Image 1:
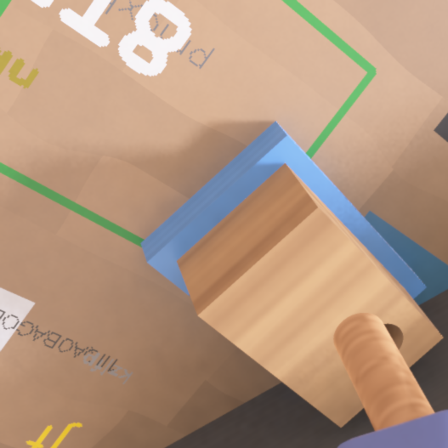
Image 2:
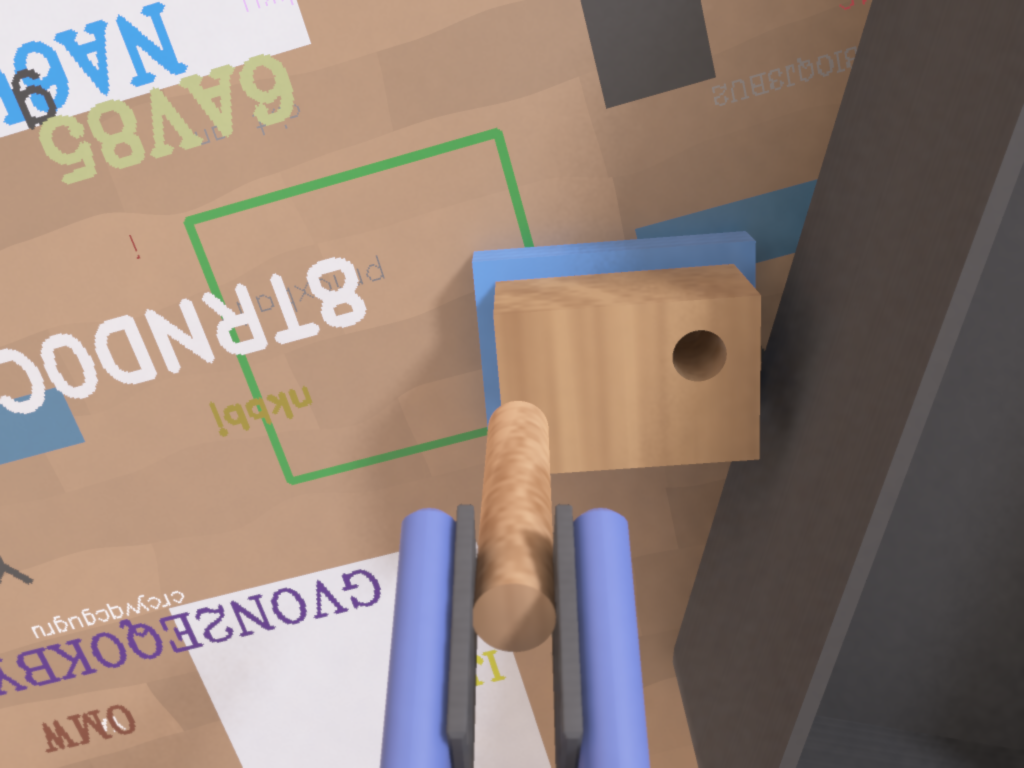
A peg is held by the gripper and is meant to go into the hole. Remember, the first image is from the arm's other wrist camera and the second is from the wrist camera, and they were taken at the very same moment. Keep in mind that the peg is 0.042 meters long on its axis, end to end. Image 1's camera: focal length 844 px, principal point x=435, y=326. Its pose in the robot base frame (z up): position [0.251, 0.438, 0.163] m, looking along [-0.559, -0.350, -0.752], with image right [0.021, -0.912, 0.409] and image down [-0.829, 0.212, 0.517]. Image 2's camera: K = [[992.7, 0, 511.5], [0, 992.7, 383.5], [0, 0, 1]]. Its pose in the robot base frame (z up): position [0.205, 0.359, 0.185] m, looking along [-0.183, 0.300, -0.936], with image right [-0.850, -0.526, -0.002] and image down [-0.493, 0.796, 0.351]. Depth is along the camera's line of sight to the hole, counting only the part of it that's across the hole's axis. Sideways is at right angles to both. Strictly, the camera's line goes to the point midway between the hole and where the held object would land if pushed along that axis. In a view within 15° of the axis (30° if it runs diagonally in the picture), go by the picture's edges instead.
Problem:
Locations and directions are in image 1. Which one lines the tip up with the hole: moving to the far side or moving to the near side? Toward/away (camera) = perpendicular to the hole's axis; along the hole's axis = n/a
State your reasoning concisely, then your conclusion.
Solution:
Image 1: tip at x=359, y=335, hole at x=383, y=342
Image 2: tip at x=518, y=428, hole at x=699, y=356
Let g be the gap along the axis, d the offset away from image 1's camera, and s the offset to the right in image 1
s ≈ -2.8 mm
In image 1 it looks -3.0 mm out along the axis: 0.64 g + 0.77 d + 0.01 s = -3.0
In image 2 it looks -26.0 mm across the axis (right is positive): 0.81 d + 0.58 s = -26.0
Solving: g = 31.6 mm, d = -30.1 mm
Final answer: Far side
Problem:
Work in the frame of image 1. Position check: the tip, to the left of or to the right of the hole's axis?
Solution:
Left
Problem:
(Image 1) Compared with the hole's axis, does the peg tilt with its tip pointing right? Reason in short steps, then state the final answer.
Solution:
Tip at x=359, y=335
20 mm back along its center line: x=401, y=416
If it were straight, that would be at x=409, y=412
The difference has a component of 8.5 px left
At about 7.38 px/mm, that's 8.5 / 7.38 = 1.2 mm
Its rear end leans asin(1.2 / 20) = 3° that way, so its tip points right
Final answer: Yes
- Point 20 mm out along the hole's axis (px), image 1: x=421, y=399
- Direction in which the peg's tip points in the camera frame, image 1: [-0.36, -0.54, 0.76]
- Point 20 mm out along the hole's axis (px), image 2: x=723, y=400
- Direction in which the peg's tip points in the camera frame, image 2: [0.02, -0.40, 0.92]
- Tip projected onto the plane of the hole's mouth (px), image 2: x=517, y=354
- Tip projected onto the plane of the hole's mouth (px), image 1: x=300, y=245
